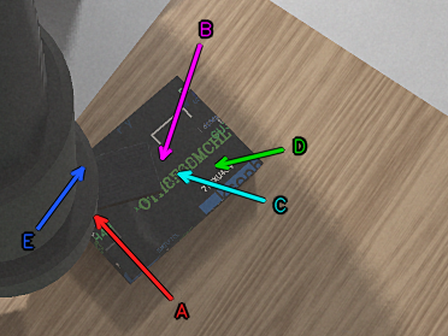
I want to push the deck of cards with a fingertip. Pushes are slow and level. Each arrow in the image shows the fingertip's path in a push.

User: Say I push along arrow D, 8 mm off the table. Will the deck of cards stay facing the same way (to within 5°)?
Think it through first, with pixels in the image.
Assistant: The push goes from [282, 149] to [217, 165].
In the image, it goes mostly left.
The center of mass is at [153, 179].
The push's line passes through the center of mass.
Pushing left, through the center of mass, slides it with almost no turn.
Answer: Yes
